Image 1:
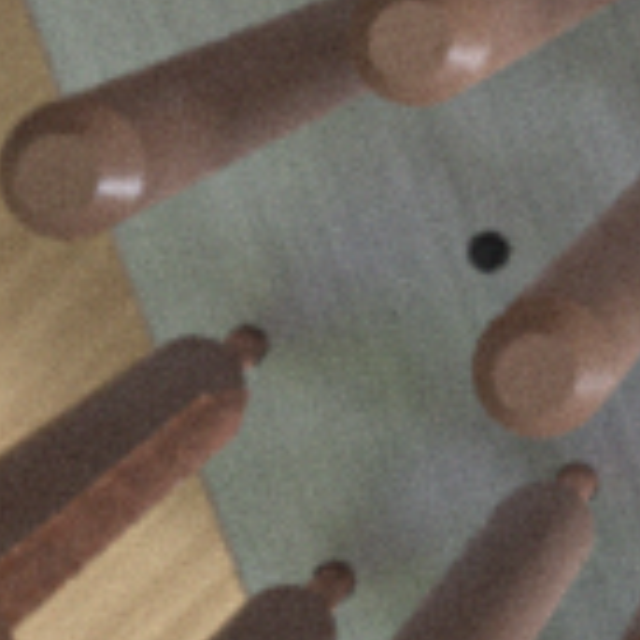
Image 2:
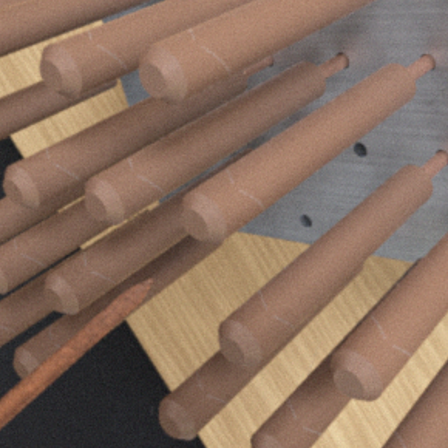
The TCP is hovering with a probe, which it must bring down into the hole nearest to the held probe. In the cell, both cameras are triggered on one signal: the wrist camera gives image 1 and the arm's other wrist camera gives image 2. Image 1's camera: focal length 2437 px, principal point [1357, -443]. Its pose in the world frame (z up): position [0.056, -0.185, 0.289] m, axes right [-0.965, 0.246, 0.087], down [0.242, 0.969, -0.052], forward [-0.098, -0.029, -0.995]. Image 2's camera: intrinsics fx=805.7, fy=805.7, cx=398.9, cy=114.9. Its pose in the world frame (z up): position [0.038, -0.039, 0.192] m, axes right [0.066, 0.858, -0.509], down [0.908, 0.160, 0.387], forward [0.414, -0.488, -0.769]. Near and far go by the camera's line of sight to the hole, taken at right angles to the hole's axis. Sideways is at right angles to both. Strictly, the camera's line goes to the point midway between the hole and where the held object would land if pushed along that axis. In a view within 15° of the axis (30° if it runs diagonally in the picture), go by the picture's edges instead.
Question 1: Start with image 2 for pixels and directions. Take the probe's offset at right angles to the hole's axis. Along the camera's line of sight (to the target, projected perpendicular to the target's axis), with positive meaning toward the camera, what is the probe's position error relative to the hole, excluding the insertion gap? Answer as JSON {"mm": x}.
{"mm": -2.7}
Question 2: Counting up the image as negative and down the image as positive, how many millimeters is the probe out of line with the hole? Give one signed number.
-4.6 mm
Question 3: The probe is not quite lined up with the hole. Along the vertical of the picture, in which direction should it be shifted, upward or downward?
Downward
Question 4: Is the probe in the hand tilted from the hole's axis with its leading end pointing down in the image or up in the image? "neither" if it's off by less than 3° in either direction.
Up
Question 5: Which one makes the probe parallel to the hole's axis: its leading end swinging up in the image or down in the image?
Down
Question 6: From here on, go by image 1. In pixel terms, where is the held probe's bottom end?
[248, 391]
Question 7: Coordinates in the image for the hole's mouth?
[488, 251]
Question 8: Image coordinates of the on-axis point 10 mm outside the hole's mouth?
[460, 276]
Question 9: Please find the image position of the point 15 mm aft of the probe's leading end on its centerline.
[149, 474]
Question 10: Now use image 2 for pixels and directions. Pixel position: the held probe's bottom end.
[153, 278]
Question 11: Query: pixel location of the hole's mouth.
[360, 149]
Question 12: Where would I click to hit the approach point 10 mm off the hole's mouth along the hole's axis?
[338, 167]
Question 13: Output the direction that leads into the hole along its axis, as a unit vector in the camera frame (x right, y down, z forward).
[0.51, -0.39, 0.77]
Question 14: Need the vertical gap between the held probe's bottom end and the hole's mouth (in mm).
65.8
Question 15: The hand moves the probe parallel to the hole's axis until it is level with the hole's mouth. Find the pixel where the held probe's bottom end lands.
[343, 140]
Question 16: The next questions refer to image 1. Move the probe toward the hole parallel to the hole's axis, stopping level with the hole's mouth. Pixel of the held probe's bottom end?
[495, 196]
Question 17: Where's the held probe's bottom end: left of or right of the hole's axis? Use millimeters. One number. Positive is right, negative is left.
0.5
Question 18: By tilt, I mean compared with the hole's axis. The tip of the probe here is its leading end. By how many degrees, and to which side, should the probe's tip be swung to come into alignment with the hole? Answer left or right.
3 degrees, left
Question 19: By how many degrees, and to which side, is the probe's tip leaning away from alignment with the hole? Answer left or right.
3 degrees, right
